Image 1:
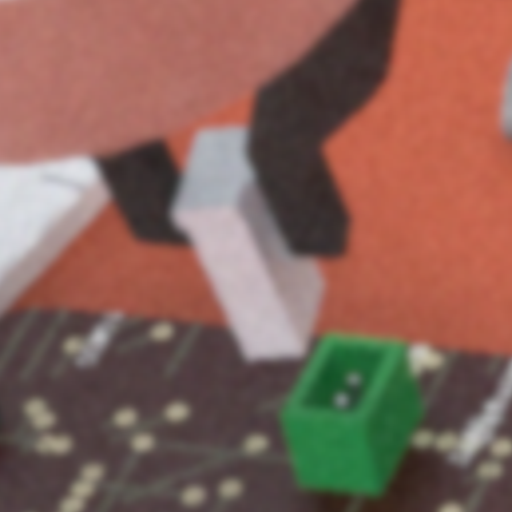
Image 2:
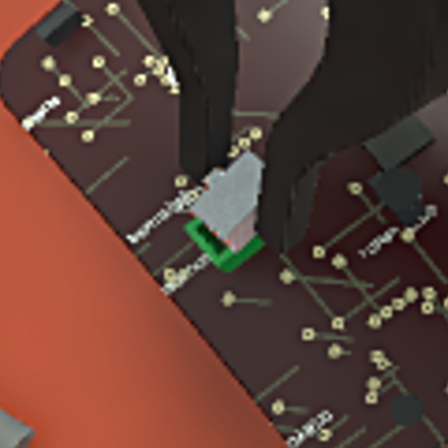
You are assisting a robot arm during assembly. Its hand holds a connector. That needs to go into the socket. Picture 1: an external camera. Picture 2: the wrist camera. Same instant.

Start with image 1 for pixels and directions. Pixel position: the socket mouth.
(344, 377)

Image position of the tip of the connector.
(287, 323)

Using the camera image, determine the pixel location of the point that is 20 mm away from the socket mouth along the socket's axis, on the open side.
(302, 208)

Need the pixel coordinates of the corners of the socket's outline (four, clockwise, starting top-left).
(333, 342), (391, 348), (355, 413), (297, 406)

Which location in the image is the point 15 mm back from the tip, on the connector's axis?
(233, 205)

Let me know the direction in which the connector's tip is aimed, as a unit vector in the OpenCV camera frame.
[0.22, 0.68, 0.70]

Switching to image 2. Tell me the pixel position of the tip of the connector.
(244, 218)

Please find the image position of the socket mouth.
(230, 222)

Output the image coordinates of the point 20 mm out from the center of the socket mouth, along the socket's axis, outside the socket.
(198, 198)

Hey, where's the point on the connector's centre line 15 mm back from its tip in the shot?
(237, 200)

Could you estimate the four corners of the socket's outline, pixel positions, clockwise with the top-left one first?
(194, 228), (242, 189), (266, 217), (218, 255)

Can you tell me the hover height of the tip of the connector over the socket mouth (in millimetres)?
8.1 mm

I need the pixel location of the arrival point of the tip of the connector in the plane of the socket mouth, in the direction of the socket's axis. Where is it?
(255, 227)

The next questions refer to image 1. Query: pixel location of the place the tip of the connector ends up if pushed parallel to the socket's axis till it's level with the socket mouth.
(304, 390)

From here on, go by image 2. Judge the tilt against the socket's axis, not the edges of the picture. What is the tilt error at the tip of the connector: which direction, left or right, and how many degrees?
Left, 8°

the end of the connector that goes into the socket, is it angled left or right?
left

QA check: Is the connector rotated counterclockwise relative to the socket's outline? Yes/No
Yes

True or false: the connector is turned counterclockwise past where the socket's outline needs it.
True

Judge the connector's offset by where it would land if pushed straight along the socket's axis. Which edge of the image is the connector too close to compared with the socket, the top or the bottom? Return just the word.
bottom

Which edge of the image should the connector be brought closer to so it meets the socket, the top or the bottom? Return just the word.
top
